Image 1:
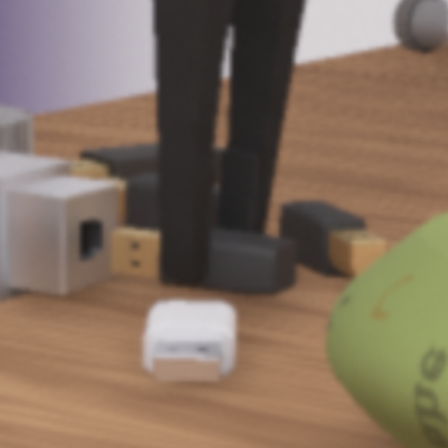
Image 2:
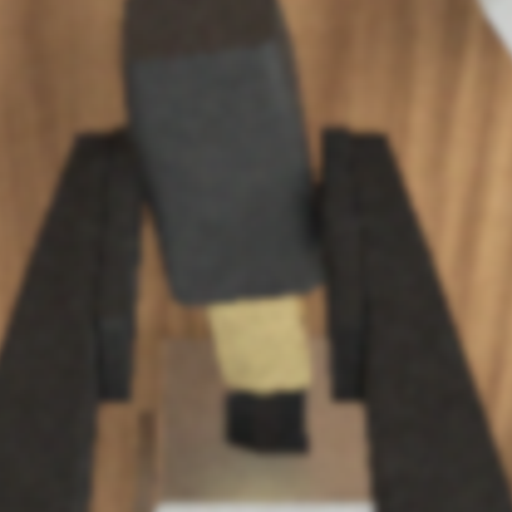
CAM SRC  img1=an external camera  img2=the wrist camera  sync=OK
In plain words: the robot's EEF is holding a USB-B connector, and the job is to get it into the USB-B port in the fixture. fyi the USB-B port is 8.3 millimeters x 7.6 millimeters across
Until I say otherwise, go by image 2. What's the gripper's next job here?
Tilt the USB-B connector's back end 9° to the right, pivoting on its tip. Shift the USB-B connector 0.11 cm toward the viewer. Then push it straight in.
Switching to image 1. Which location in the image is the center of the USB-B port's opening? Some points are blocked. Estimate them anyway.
(91, 238)
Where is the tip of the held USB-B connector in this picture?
(118, 248)
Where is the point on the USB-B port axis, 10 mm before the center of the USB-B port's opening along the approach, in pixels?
(131, 244)
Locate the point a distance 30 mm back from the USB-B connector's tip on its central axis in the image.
(253, 264)
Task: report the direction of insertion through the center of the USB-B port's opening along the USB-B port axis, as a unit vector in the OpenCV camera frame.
[-0.81, -0.07, 0.59]
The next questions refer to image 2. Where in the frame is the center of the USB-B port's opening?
(265, 417)
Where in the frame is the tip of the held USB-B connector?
(267, 357)
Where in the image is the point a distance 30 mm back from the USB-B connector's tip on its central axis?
(213, 91)
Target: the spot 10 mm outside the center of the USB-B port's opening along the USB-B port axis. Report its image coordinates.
(267, 342)
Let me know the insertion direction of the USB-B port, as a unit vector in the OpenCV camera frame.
[0.00, 0.74, 0.68]
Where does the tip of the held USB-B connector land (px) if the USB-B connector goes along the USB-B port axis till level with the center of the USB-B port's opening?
(266, 408)
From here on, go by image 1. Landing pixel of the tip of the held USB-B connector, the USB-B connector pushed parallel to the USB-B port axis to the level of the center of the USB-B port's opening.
(90, 244)
